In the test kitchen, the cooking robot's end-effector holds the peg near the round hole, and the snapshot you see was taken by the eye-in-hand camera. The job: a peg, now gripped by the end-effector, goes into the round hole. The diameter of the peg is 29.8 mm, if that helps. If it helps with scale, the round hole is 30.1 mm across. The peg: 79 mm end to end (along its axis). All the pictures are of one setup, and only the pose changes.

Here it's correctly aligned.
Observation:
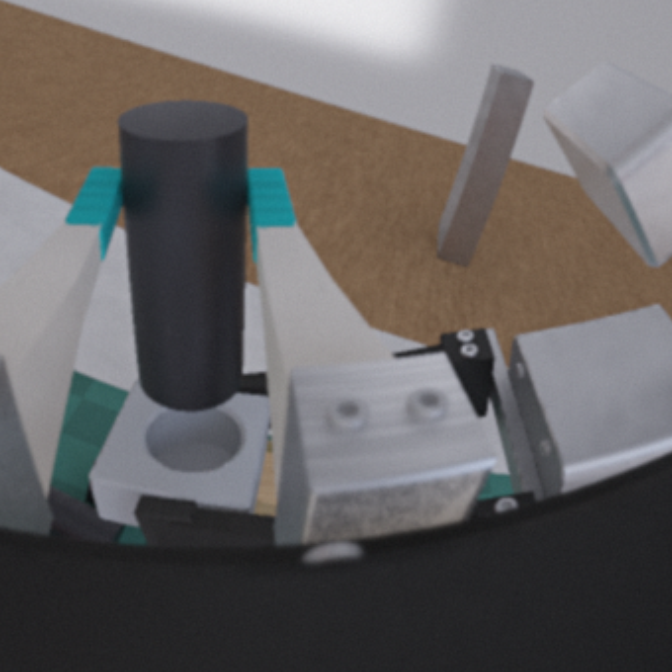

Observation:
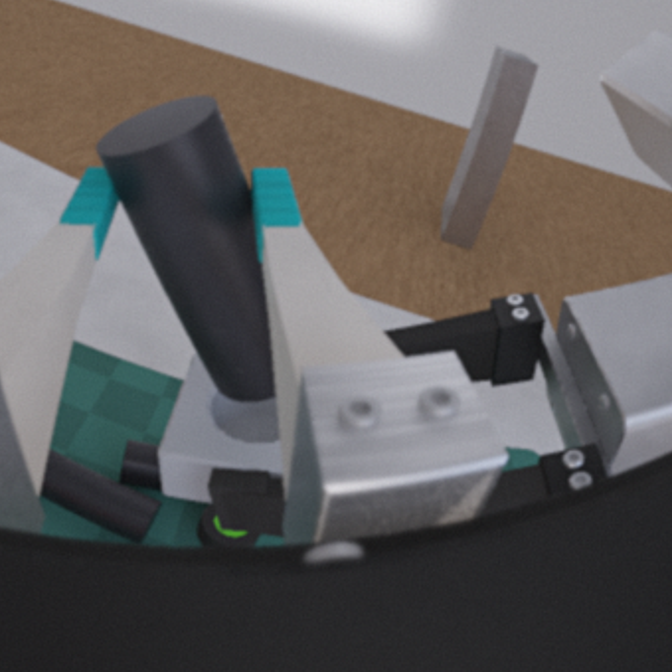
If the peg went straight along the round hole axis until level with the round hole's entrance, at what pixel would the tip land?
(259, 413)

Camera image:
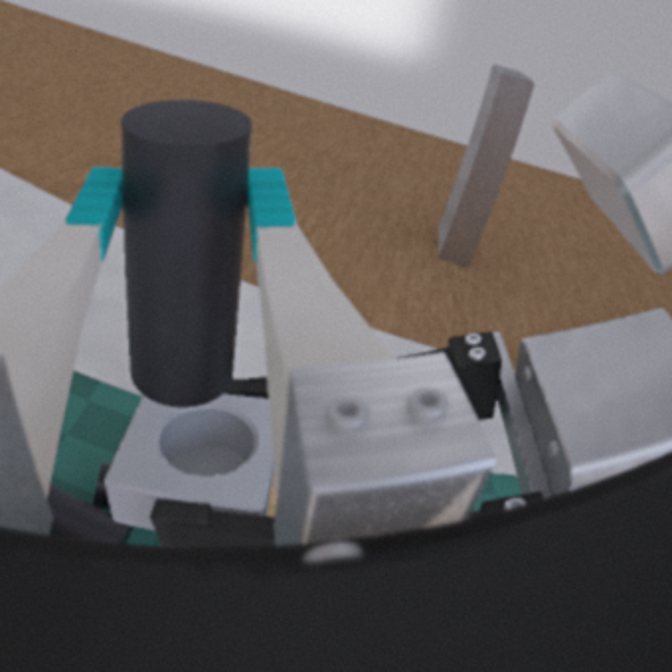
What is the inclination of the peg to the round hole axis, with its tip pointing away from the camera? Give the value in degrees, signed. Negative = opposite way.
2.2
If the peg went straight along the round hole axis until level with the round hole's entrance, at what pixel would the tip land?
(185, 435)

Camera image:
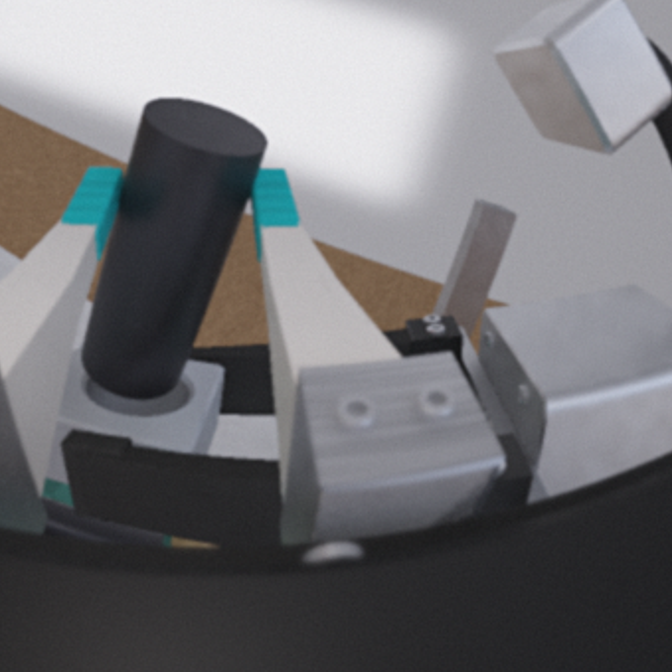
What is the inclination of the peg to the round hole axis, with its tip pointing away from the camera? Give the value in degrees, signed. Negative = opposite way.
16.9
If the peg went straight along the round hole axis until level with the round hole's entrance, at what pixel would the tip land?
(130, 379)

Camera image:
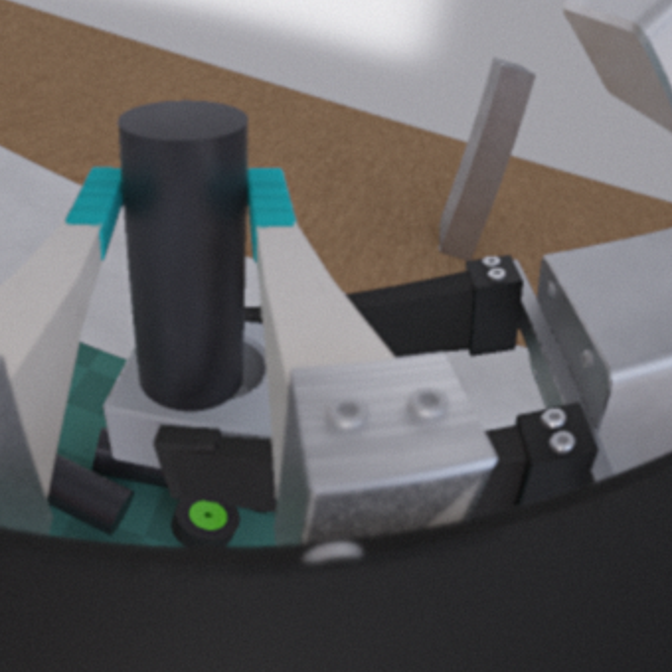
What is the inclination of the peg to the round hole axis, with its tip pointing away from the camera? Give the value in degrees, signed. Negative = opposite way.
0.0
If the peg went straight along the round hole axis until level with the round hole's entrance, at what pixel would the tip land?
(190, 376)

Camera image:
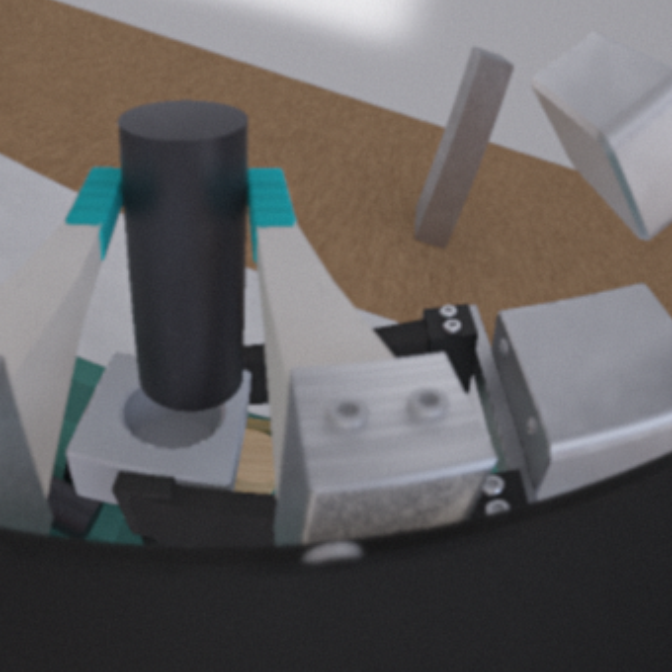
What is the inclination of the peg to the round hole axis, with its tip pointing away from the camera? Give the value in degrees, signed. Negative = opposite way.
-2.2
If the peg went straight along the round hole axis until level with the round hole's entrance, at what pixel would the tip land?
(191, 413)
